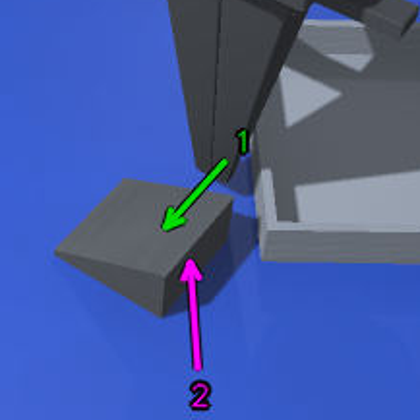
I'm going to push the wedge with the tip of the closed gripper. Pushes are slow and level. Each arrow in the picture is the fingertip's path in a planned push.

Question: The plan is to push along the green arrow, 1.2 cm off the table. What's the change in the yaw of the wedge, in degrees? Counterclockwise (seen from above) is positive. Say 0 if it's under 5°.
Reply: 0
